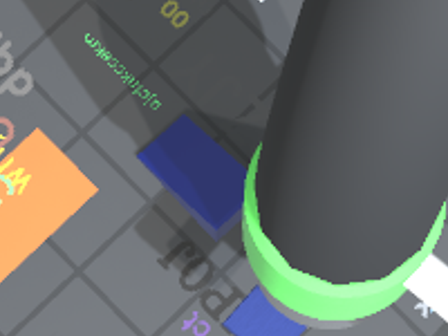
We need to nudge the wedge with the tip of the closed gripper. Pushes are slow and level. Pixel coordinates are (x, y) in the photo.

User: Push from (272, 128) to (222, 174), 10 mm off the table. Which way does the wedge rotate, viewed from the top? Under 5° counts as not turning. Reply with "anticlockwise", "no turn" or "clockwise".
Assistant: no turn
